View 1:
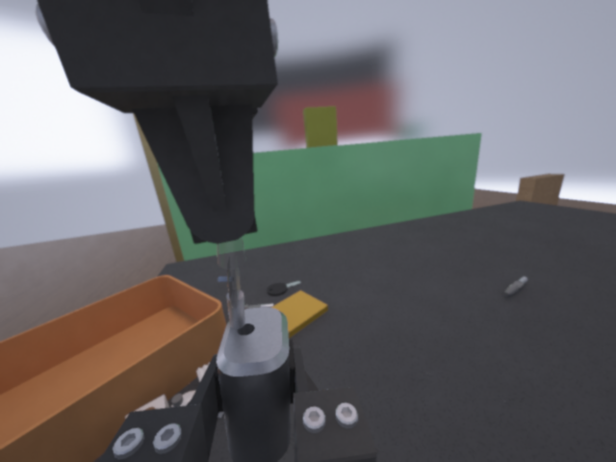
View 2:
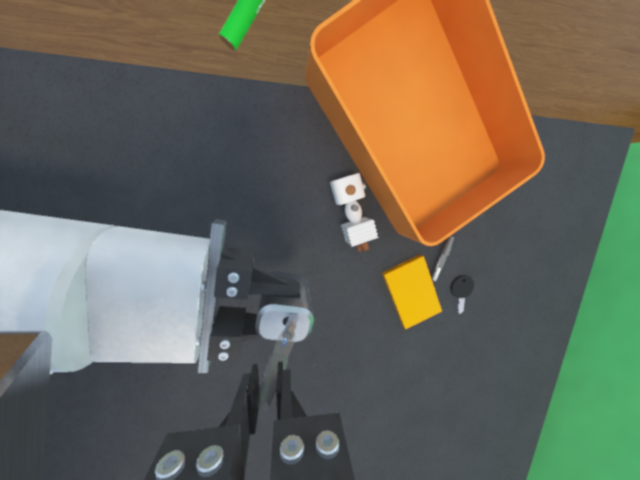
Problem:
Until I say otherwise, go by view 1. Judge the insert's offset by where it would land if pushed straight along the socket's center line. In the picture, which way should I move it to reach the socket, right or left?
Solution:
right
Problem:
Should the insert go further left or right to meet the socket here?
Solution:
right
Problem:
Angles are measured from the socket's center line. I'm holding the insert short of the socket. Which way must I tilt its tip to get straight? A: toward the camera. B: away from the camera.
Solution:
A
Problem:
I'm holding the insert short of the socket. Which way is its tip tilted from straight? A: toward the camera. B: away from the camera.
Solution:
B
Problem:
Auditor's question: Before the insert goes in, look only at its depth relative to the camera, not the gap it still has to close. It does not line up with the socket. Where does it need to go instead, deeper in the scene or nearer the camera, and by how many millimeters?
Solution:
Nearer the camera, 3.3 mm
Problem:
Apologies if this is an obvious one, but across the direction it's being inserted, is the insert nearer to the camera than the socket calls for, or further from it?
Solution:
further
